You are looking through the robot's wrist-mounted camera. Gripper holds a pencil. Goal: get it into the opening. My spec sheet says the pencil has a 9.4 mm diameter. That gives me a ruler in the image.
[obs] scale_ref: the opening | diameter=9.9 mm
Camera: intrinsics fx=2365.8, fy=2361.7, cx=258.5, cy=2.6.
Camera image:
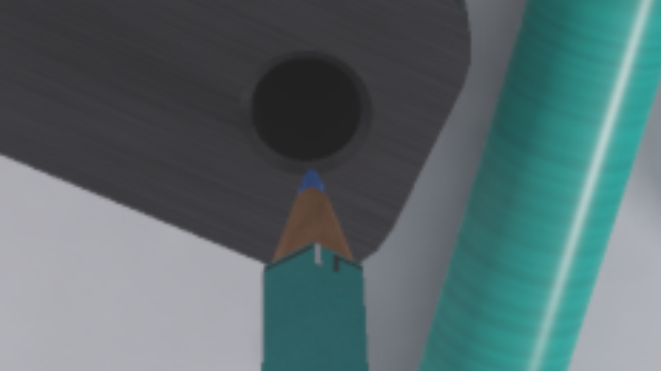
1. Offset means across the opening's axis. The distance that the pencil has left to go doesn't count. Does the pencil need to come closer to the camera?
Yes.
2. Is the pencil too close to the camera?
No.
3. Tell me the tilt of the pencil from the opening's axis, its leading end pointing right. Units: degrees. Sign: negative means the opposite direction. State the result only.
-2
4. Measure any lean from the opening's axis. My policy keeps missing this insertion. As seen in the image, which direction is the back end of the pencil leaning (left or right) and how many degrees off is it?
Right, 2 degrees
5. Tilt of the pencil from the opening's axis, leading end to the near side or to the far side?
near side
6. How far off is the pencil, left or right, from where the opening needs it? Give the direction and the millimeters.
1 mm right
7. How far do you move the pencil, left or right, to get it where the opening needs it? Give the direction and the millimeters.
1 mm left
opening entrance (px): [305, 113]
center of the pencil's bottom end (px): [311, 173]
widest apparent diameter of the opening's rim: 111 px
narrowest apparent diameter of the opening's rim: 103 px
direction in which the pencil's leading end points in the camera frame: [0.01, -0.47, 0.88]
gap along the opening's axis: 2 mm
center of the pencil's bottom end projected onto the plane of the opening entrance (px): [311, 164]
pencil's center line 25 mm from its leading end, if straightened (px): [305, 294]
